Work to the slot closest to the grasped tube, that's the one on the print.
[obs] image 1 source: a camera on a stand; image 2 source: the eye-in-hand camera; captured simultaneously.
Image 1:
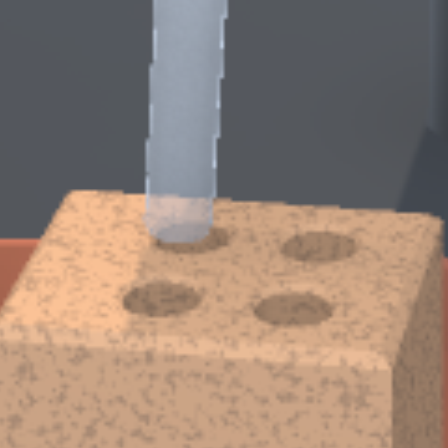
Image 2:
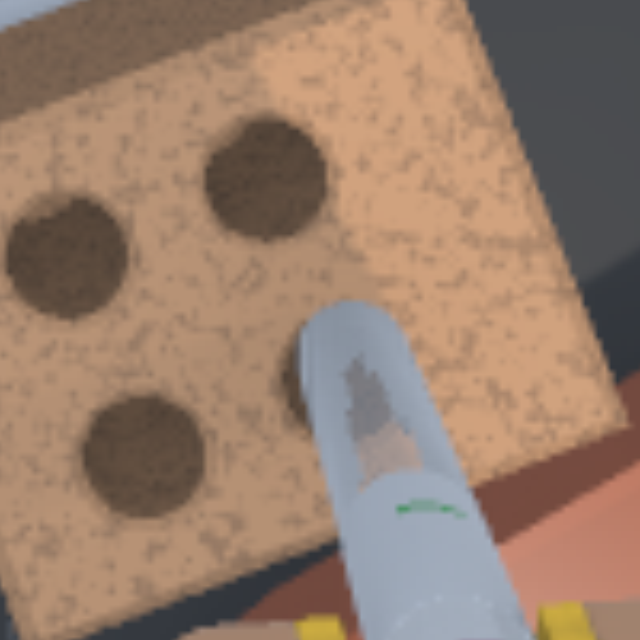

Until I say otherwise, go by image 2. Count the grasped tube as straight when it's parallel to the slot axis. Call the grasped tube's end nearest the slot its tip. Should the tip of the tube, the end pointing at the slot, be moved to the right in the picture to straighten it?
No

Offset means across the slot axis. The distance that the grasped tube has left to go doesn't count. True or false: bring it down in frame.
True

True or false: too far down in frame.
False
